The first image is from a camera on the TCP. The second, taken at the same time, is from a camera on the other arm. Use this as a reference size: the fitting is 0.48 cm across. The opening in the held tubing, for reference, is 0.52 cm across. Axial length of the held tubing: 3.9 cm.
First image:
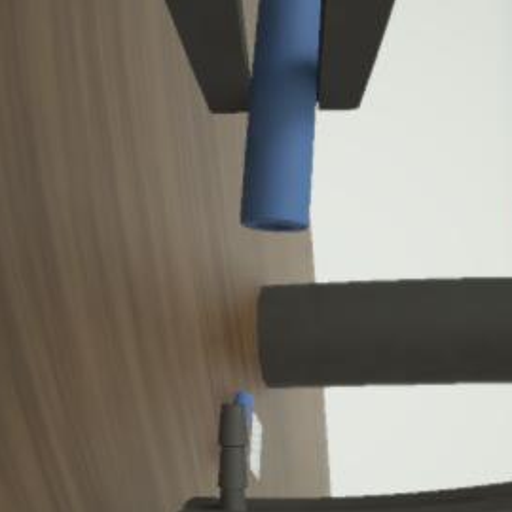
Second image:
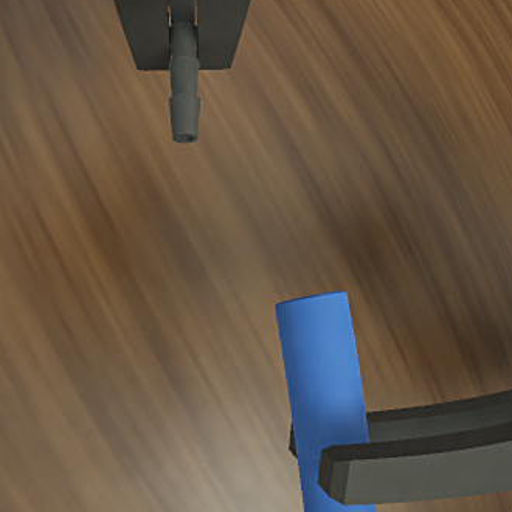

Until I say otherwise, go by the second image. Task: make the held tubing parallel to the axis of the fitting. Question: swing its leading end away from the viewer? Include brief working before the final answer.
If it were straight, the held tubing would be seen about 88° from end-on
It's seen about 87° from end-on
Its tail end leans 88 - 87 = 1° toward the viewer, so its leading end points away from the viewer
Final answer: no
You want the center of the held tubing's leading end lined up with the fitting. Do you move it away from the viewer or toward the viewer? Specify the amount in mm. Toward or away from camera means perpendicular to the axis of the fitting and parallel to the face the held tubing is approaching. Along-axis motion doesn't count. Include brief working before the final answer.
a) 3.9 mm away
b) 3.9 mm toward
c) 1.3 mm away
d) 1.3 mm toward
The second image: leading end at x=310, y=297, fitting at x=185, y=138
The first image: leading end at x=274, y=226, fitting at x=233, y=404
Let g be the gap along the axis, d the offset away from the second image's camera, and s the offset to the right in the second image
s ≈ 16.0 mm
In the second image it looks 19.7 mm out along the axis: 0.92 g + 0.38 d - 0.05 s = 19.7
In the first image it looks 4.9 mm across the axis (right is positive): -1.0 d + 0.06 s = 4.9
Solving: g = 23.9 mm, d = -3.9 mm
Final answer: a
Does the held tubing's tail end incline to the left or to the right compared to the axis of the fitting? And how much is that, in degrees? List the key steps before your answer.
Leading end at x=310, y=297
20 mm back along its center line: x=333, y=450
If it were straight, that would be at x=312, y=452
The difference has a component of 20.4 px to the right
At about 7.73 px/mm, that's 20.4 / 7.73 = 2.6 mm
Its tail end leans asin(2.6 / 20) = 7° that way, so its leading end points to the left
Final answer: right, 7 degrees
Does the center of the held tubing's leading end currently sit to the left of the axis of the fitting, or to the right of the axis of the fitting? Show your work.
Leading end at x=310, y=297, fitting at x=185, y=138
Gap along the axis ≈ 23.9 mm
Pushed straight on, it lands at x=296, y=121
Its miss has a component of 112.9 px to the right
Scale that way ≈ 7.07 px/mm
Offset = 112.9 / 7.07 = 16.0 mm
Final answer: right
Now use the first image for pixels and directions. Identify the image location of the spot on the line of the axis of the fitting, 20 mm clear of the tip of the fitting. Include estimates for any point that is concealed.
x=235, y=277
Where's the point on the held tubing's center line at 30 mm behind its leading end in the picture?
x=288, y=28
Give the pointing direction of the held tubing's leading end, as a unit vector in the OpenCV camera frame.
[-0.06, 1.00, 0.02]
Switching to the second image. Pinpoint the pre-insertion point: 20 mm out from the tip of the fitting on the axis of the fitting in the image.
x=187, y=275
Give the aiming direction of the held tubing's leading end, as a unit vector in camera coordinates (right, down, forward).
[-0.14, -0.96, 0.23]
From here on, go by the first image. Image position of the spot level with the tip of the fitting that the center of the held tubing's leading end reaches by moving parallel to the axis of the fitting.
x=271, y=407
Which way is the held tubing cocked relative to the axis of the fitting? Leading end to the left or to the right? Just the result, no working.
left
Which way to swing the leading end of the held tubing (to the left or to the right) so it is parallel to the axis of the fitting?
right
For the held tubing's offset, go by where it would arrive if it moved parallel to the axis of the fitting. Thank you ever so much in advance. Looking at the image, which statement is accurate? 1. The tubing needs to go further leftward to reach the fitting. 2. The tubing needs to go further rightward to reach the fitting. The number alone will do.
1
